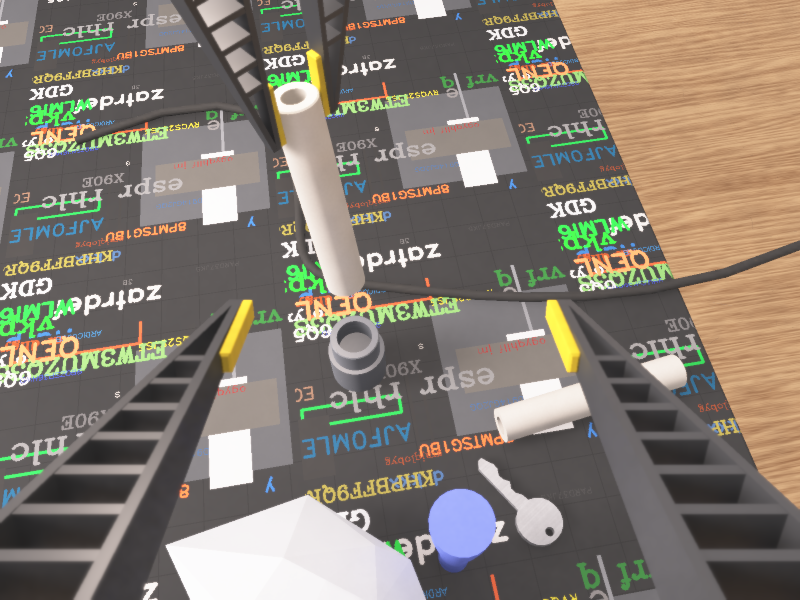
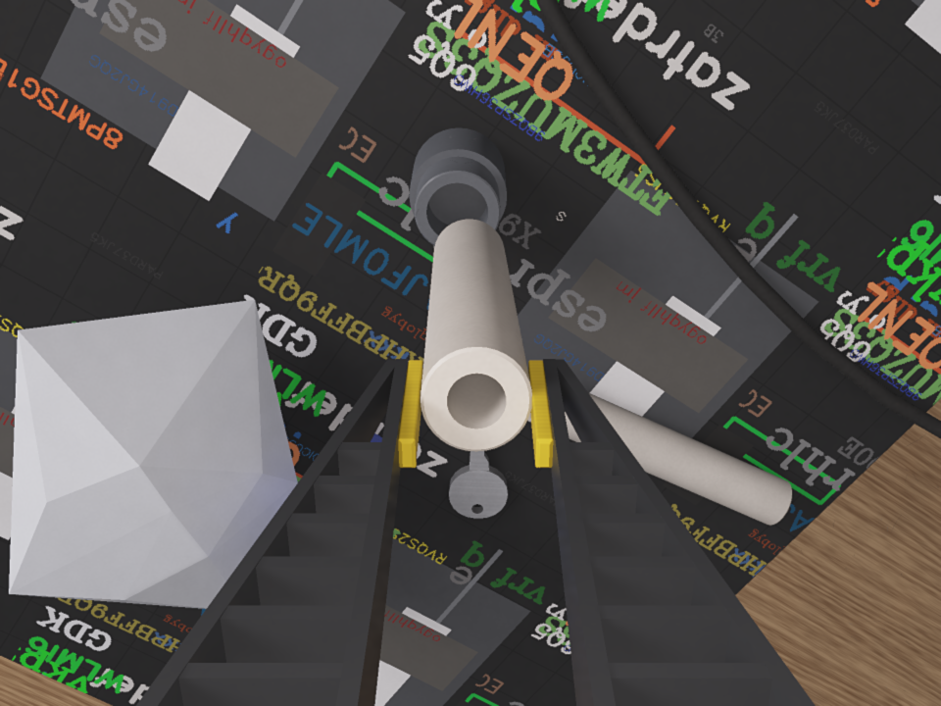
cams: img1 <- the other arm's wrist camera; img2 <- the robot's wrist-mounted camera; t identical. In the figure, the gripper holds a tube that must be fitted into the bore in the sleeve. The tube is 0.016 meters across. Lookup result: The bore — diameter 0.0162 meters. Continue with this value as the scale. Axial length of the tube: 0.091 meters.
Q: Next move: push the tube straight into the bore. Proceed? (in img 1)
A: Not yet. Swing the tube's rear end 4° right and 8° towards the camera, pivoting on its tip. Move the tube 6 mm towards the camera. Then slide it straight in.
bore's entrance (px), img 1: (354, 336)
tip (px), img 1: (345, 281)
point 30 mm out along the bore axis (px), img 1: (348, 303)
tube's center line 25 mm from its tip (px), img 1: (334, 240)
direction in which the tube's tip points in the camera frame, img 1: [0.12, 0.61, 0.79]
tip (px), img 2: (469, 254)
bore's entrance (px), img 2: (457, 212)
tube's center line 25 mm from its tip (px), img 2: (470, 282)
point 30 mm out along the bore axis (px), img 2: (455, 256)
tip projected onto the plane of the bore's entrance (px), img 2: (470, 196)
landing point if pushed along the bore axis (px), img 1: (353, 326)

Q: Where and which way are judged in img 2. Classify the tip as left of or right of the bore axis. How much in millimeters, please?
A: 3 mm right

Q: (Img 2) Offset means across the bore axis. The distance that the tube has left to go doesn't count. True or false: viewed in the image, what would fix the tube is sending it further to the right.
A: False

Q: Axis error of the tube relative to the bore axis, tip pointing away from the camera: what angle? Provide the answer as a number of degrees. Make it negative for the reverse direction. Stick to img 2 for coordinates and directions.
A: 9

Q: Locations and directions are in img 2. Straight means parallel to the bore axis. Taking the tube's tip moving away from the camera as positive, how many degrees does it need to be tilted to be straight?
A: -9°
